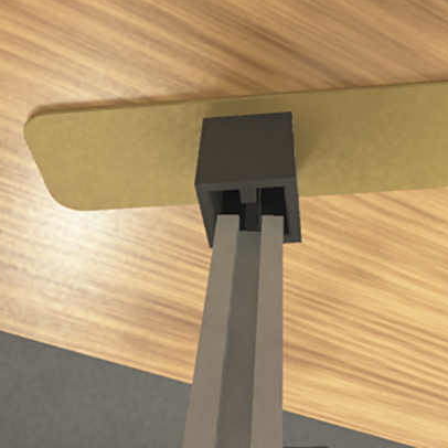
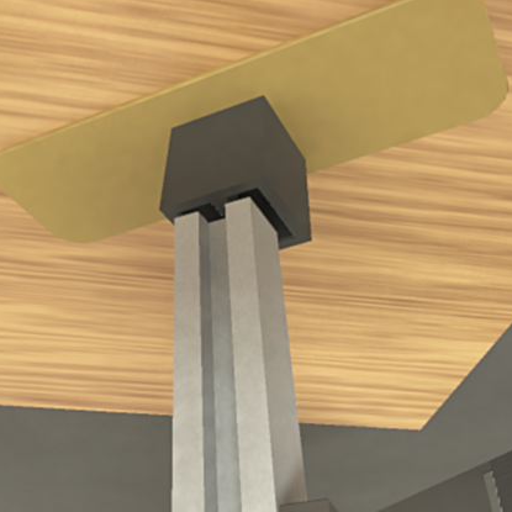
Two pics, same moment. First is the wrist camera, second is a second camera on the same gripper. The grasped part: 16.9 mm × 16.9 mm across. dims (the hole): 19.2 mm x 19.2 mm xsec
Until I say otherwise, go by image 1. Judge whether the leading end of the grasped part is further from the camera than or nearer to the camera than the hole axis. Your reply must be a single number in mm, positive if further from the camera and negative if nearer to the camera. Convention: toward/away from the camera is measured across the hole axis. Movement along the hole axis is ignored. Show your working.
Image 1: tip at [251, 240], hole at [250, 214]
Image 2: tip at [227, 225], hole at [237, 225]
Let g be the gap along the axis, d the offset away from image 1's camera, and s the offset to the right in image 1
s ≈ 0.3 mm
In image 1 it looks 6.4 mm out along the axis: 0.77 g + 0.63 d = 6.4
In image 2 it looks 0.0 mm out along the axis: 0.81 g - 0.55 d + 0.21 s = 0.0
Solving: g = 3.7 mm, d = 5.6 mm
=> 5.6
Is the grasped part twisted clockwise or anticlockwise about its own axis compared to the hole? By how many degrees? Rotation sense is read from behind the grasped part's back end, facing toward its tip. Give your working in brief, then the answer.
Across its tip, its midline runs from [219, 239] to [283, 240]
Matched to the hole, that would run from [219, 241] to [282, 238]
So it's rolled about 5° clockwise
=> Clockwise, 5 degrees
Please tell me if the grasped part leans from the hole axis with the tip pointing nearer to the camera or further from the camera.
Further
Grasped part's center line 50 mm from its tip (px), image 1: [236, 443]
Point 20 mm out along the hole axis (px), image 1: [248, 283]
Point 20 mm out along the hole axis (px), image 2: [235, 308]
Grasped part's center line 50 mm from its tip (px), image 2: [242, 503]
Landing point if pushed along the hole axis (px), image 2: [228, 211]
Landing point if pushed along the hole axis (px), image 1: [251, 228]
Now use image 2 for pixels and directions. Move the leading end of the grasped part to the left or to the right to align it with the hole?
Right
